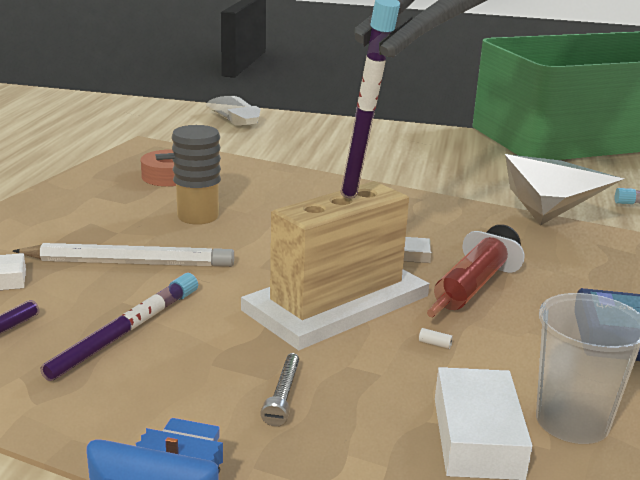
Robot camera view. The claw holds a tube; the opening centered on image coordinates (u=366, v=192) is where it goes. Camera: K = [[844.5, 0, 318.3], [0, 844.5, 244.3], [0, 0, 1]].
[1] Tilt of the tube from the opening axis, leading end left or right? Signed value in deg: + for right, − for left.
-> -6.9
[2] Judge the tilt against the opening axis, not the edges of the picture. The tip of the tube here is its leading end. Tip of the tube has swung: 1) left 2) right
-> 1
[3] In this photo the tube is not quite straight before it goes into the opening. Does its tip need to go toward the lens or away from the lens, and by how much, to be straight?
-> Toward the lens, 12.2°
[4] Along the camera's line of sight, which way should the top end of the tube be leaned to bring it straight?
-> Away from the camera
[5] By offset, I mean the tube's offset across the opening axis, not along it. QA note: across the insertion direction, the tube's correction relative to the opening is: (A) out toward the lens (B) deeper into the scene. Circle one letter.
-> B
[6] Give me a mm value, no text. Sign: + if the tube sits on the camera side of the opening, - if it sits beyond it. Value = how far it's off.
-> 9
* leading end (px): [348, 193]
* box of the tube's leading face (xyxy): [341, 189, 356, 198]
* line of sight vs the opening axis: 68.0 deg
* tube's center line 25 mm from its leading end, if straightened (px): [351, 145]
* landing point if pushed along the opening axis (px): [348, 198]
